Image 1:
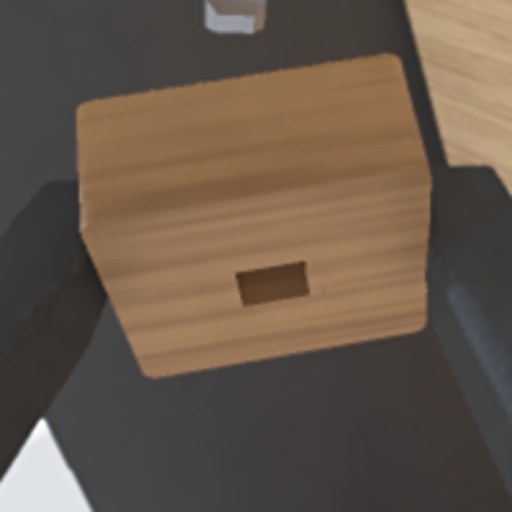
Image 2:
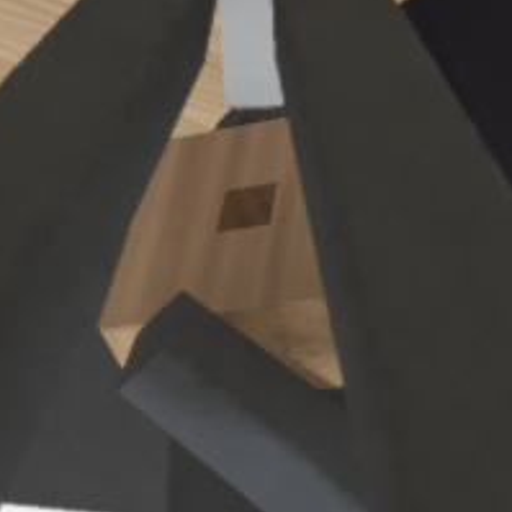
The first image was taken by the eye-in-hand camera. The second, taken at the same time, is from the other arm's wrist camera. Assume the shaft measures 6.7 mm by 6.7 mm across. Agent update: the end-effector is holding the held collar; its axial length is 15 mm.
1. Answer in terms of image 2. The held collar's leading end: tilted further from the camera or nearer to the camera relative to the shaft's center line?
nearer

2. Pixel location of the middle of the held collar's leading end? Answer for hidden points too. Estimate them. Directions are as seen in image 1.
[255, 171]

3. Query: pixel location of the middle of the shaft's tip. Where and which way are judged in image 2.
[256, 99]

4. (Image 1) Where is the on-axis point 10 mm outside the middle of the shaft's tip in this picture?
[236, 104]

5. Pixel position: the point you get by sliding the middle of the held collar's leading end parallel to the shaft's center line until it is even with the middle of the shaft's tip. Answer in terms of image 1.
[254, 32]

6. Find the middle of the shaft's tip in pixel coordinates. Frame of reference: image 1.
[235, 24]

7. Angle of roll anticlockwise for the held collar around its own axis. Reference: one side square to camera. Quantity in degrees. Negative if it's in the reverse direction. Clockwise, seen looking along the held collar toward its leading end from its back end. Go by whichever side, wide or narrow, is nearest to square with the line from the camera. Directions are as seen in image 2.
27

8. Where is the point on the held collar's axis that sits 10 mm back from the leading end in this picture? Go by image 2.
[273, 261]

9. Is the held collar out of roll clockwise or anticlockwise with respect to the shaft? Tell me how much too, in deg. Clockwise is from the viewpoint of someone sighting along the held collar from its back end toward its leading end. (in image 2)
7 degrees anticlockwise

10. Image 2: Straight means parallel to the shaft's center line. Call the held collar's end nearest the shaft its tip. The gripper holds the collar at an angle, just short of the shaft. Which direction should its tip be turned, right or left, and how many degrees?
Right, 17 degrees

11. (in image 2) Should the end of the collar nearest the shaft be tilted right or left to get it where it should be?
right

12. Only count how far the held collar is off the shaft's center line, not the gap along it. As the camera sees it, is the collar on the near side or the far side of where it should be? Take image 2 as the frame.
the far side

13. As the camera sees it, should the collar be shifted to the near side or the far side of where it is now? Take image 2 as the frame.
the near side

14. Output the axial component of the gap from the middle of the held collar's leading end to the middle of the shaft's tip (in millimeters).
17.2

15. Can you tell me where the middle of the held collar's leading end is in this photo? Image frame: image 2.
[247, 206]

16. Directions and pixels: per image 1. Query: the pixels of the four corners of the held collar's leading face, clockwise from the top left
[72, 101], [399, 49], [400, 225], [137, 270]

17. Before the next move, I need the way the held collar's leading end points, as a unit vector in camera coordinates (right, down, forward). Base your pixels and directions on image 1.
[-0.17, -0.80, 0.57]

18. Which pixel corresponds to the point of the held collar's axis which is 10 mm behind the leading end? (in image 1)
[267, 246]

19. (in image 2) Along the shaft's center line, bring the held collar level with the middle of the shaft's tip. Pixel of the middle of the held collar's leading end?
[241, 90]

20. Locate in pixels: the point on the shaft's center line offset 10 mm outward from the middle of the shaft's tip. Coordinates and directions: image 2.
[259, 169]

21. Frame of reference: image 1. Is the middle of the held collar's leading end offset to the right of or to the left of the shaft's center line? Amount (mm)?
2.1 mm right
